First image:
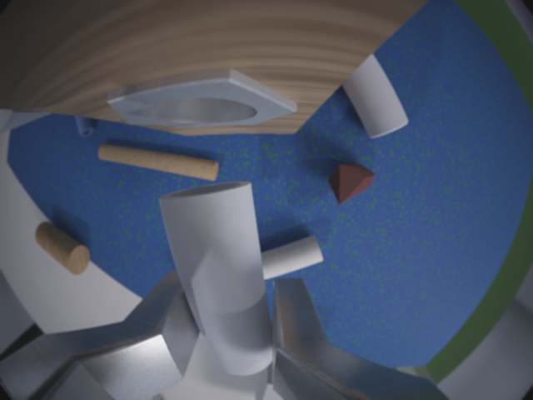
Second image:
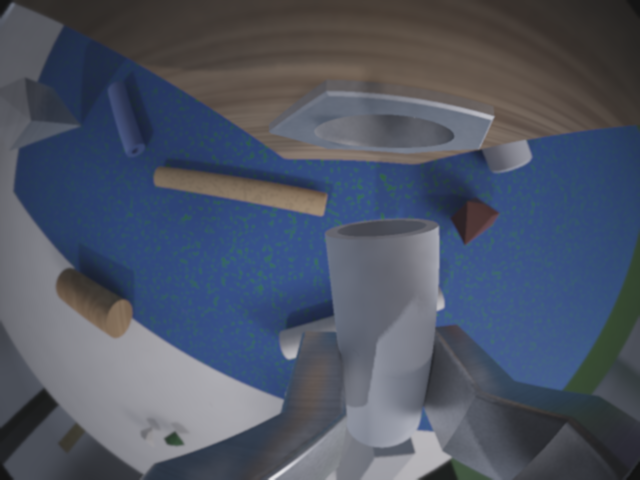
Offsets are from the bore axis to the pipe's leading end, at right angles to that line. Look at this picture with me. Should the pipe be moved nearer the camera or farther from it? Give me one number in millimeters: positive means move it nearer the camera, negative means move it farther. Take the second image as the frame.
+2 mm
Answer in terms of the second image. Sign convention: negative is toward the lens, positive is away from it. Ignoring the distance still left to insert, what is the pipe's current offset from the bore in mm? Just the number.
2
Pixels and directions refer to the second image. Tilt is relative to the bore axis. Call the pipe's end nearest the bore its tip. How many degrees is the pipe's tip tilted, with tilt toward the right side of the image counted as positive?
-8°
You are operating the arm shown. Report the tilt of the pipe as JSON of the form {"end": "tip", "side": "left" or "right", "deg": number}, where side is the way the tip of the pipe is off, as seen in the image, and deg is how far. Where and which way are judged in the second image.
{"end": "tip", "side": "left", "deg": 8}
